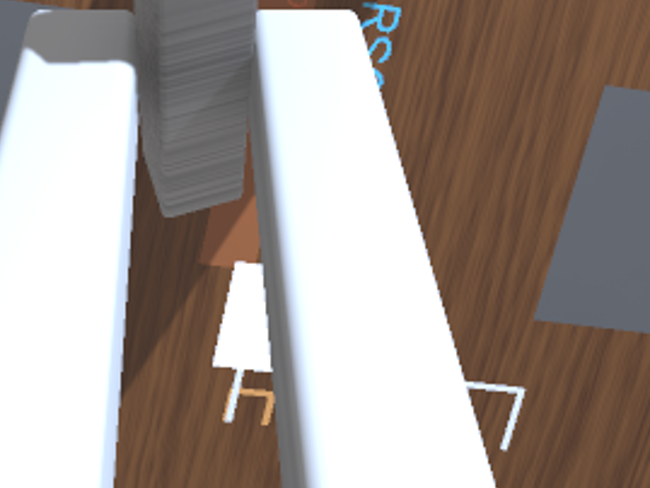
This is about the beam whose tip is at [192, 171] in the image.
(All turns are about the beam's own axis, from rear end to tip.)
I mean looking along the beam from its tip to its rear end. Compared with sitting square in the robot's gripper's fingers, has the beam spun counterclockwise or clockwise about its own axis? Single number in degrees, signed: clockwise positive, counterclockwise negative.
16.5
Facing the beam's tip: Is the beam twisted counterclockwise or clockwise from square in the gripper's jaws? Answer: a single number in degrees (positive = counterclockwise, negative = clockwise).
-16.5
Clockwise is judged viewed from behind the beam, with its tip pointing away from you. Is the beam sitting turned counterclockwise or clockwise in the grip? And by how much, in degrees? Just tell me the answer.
16.5° counterclockwise
